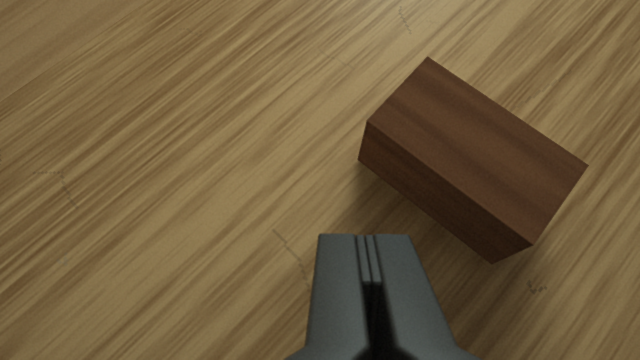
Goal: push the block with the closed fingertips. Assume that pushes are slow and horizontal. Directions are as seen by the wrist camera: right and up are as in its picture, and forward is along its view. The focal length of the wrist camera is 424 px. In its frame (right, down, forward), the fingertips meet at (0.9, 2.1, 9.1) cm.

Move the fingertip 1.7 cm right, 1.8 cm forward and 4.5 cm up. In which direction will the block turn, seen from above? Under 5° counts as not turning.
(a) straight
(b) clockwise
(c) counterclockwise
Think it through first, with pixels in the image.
The push goes from (360, 278) to (419, 87).
In the image, it goes mostly up.
The center of mass is at (460, 162).
The push's line passes left of the center of mass.
Pushing up, left of the center of mass, turns it clockwise.
Answer: b
